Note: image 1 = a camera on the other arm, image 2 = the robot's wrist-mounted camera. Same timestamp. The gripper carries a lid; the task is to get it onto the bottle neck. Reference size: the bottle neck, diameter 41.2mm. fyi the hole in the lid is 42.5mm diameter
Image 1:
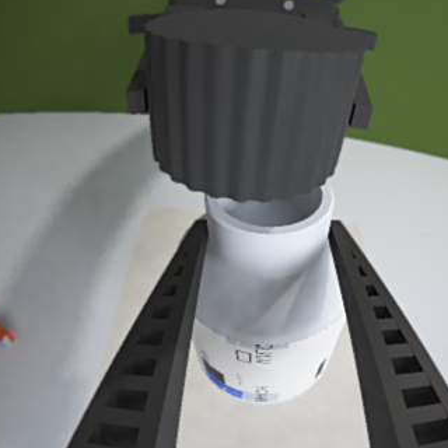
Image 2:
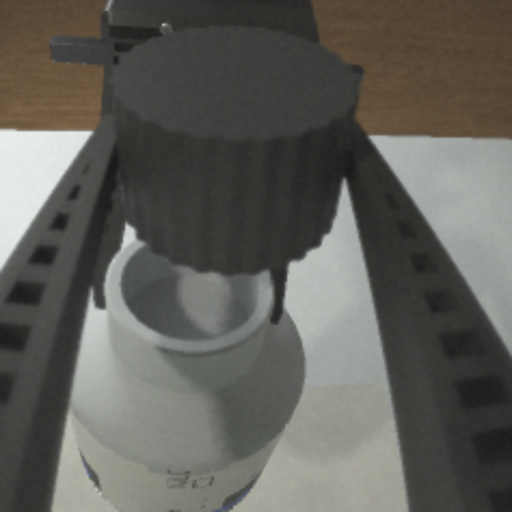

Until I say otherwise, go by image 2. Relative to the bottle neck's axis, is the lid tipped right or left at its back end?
Left

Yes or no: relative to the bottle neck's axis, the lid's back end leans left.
Yes
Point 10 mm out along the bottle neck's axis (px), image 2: (194, 255)
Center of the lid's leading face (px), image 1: (245, 143)
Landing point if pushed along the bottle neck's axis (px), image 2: (219, 260)

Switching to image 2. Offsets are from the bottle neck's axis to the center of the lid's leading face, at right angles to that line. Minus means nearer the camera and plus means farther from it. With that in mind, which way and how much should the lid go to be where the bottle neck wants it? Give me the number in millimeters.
-8.7 mm

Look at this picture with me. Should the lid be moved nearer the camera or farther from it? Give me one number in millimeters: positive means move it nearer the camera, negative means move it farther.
+8.7 mm
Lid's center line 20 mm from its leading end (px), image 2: (233, 121)
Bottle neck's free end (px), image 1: (269, 190)
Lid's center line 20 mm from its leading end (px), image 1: (252, 70)

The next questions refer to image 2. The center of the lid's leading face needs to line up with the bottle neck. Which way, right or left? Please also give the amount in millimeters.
6.3 mm left
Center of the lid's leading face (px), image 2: (230, 196)
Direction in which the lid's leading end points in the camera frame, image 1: [-0.08, 0.70, 0.71]

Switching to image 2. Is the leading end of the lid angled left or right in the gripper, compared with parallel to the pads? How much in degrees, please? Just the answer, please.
1° right
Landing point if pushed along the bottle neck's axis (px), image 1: (247, 207)
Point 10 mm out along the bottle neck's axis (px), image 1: (270, 163)
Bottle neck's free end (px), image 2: (190, 283)
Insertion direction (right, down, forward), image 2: [-0.09, 0.81, 0.58]
